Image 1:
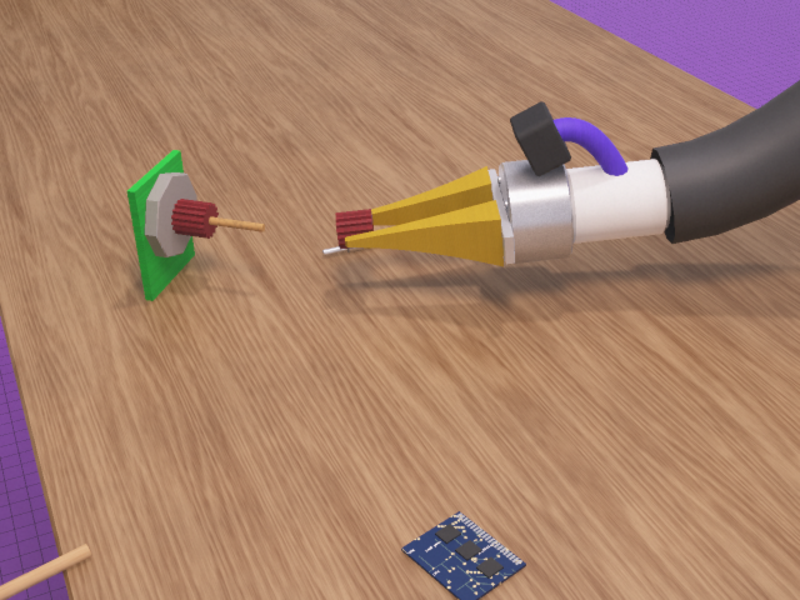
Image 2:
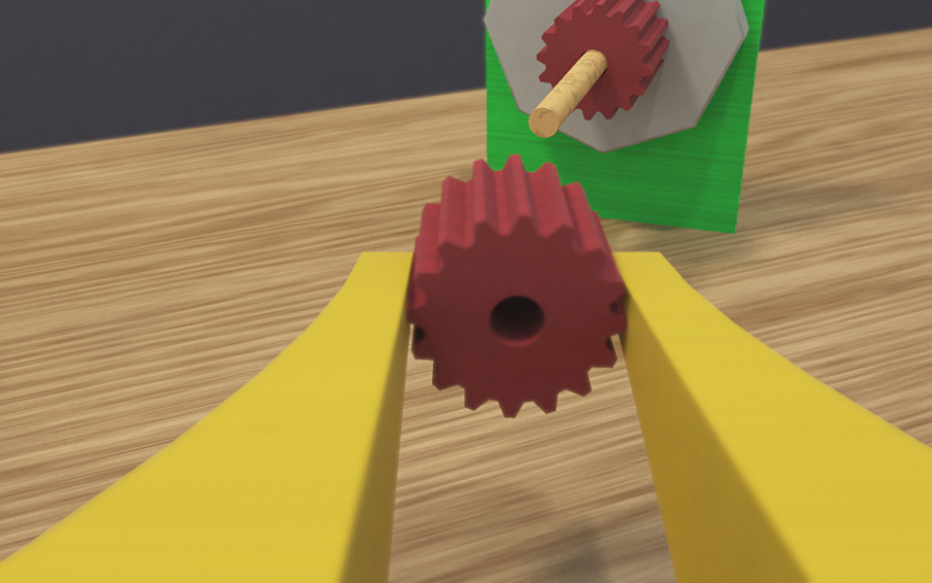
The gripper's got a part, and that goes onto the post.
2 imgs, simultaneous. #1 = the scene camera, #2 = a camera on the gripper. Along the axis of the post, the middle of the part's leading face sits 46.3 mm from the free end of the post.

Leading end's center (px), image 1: (337, 231)
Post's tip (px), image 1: (263, 228)
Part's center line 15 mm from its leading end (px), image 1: (361, 228)
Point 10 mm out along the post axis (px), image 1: (278, 230)
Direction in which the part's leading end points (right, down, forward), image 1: [-0.99, 0.11, 0.02]
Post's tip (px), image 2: (543, 122)
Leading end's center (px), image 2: (508, 244)
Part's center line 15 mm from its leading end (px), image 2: (514, 293)
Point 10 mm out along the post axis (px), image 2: (526, 142)
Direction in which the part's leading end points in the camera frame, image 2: [0.00, -0.40, 0.92]
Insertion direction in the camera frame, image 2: [0.33, -0.45, 0.83]
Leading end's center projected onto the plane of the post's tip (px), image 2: (593, 125)
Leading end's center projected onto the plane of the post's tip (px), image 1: (268, 221)
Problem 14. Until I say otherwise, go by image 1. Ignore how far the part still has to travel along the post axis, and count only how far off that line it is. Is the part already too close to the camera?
No
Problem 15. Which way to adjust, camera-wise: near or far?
Near.
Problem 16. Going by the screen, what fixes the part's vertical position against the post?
Bring it lower
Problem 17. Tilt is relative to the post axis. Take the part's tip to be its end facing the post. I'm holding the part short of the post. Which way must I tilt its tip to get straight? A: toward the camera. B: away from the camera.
B
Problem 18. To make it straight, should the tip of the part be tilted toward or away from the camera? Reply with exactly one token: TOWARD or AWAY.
AWAY
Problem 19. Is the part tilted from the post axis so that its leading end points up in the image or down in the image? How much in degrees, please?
14 degrees down
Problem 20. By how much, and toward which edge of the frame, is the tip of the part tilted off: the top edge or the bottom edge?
14° toward the bottom edge
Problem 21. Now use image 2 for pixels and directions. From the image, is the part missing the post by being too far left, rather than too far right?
No
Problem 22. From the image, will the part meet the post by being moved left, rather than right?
Yes
